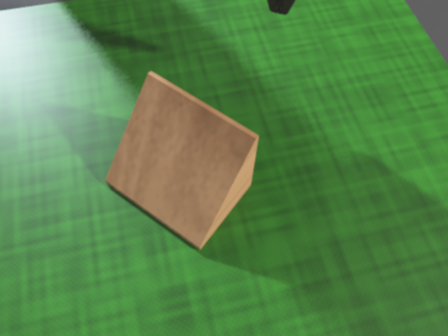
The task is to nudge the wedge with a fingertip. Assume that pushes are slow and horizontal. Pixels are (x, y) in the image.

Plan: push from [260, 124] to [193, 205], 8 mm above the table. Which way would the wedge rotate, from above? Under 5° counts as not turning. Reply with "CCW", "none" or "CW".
CW
